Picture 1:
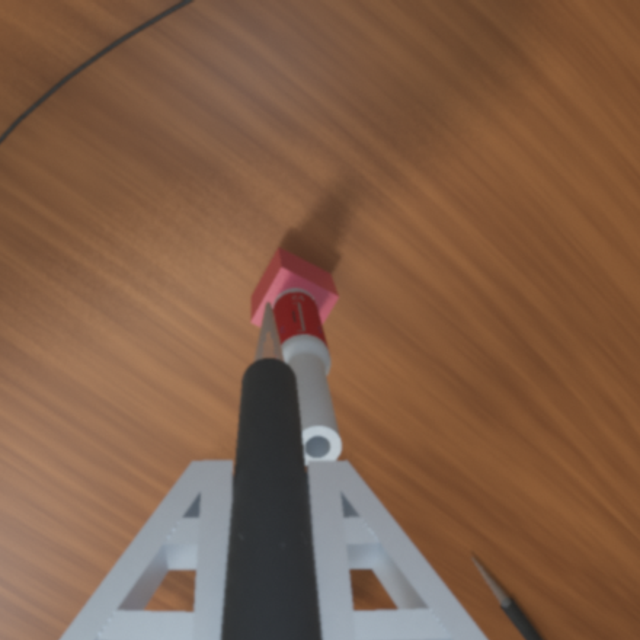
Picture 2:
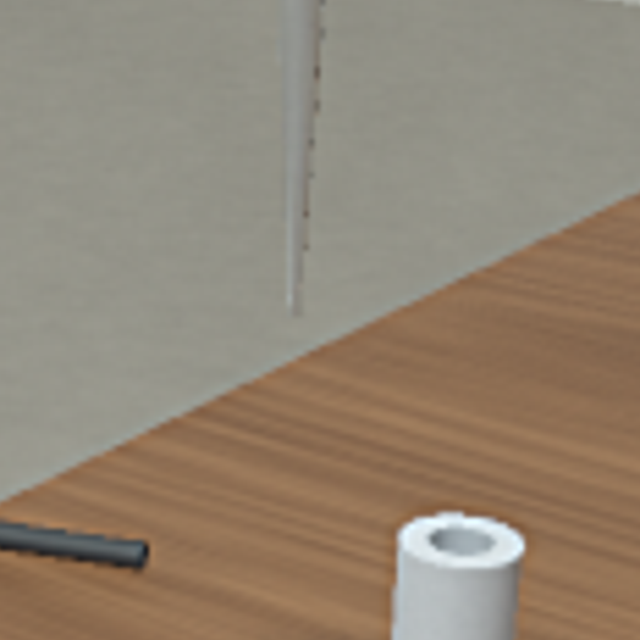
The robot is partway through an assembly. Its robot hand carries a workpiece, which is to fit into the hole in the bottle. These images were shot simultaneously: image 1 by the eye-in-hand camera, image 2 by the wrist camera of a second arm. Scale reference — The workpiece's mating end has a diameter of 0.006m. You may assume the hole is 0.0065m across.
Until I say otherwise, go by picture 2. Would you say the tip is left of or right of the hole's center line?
Left
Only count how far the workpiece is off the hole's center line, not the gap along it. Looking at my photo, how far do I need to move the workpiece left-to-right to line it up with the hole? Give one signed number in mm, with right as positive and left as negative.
+18.3 mm
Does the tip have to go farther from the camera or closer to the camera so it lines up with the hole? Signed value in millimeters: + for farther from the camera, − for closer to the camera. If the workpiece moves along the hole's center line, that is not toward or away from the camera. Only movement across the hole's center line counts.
-37.2
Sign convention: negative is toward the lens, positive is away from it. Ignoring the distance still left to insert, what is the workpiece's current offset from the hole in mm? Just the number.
37.2
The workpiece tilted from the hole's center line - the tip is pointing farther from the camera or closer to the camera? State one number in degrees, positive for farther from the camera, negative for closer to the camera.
-4
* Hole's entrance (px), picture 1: (317,447)
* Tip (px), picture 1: (268,304)
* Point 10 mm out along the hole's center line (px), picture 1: (321,469)
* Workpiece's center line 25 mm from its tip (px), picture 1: (268,342)
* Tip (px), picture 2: (294,315)
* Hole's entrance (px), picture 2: (461,541)
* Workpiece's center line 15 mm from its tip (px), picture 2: (297,179)
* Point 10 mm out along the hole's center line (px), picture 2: (469,442)
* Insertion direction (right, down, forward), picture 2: [-0.05, 0.94, 0.35]
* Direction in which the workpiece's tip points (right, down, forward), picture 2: [-0.02, 0.96, 0.29]
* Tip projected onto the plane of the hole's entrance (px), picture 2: (290,388)
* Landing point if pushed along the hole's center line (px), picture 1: (267,291)
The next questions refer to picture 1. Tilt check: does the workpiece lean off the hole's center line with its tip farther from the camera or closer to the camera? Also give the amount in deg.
4° farther
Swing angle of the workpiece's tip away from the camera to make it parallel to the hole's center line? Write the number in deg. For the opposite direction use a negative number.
-4
